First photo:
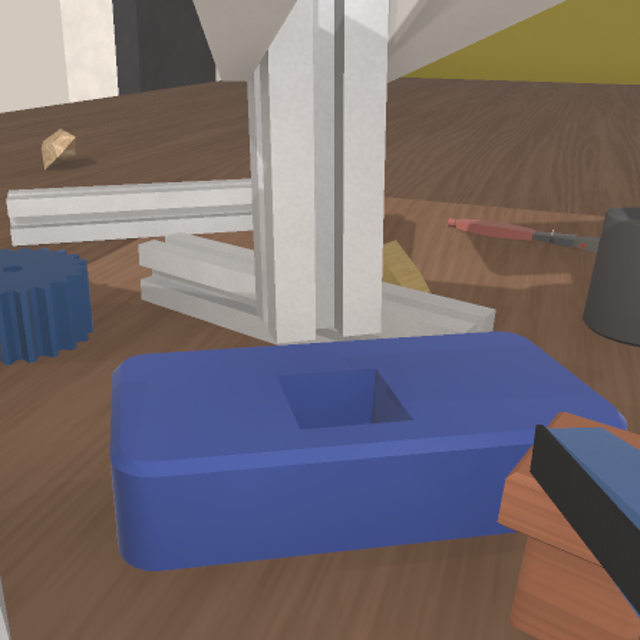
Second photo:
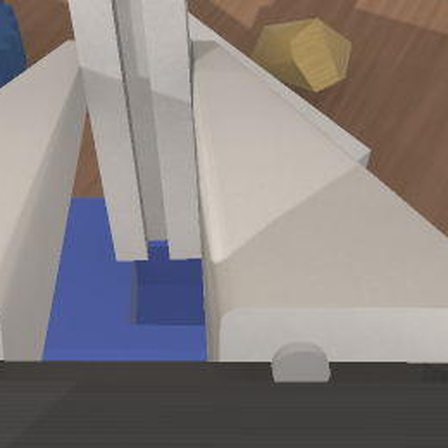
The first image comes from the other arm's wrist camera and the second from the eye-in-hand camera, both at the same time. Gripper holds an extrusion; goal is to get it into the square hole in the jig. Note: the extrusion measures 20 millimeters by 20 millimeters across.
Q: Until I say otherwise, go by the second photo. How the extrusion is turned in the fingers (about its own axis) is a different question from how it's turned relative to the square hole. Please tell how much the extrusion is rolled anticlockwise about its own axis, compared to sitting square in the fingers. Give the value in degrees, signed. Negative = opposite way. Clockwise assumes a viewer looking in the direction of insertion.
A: 0
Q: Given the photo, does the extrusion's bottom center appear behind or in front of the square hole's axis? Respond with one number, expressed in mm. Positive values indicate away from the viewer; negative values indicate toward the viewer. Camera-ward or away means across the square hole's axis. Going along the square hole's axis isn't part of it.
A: 9.4
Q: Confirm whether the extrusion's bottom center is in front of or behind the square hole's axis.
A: behind
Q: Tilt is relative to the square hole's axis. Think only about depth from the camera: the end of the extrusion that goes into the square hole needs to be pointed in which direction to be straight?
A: Away from the camera
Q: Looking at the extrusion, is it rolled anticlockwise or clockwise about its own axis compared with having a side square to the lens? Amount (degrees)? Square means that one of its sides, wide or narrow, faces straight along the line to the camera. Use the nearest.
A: clockwise, 6 degrees
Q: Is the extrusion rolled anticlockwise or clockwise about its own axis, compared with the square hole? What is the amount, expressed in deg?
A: anticlockwise, 1 degree
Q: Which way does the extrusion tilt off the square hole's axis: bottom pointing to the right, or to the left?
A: right
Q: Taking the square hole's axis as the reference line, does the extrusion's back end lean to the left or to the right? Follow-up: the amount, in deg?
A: left, 2 degrees
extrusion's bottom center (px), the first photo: x=315, y=321
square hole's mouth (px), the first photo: x=340, y=396
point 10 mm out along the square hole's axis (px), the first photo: x=344, y=350
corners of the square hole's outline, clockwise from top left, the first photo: x=276, y=375, x=375, y=368, x=413, y=420, x=299, y=429
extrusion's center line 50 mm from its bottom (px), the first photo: x=312, y=50
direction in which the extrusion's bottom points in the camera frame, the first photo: [0.05, 0.94, 0.35]
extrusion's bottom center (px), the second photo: x=159, y=225
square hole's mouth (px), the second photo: x=174, y=284
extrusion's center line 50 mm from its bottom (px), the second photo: x=141, y=73
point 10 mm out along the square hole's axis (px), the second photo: x=173, y=263
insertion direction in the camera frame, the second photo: [0.05, 0.68, 0.73]
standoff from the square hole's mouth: 12.3 mm
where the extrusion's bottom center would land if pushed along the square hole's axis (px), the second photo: x=161, y=251
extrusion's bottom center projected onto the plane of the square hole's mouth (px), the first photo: x=312, y=376
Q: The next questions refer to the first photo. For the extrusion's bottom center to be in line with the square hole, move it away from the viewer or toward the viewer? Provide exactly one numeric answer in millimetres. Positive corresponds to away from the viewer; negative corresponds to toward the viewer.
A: -7.8
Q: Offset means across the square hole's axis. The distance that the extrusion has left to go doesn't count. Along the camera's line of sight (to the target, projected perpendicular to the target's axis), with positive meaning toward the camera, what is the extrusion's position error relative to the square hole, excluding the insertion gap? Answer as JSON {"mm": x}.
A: {"mm": -7.8}
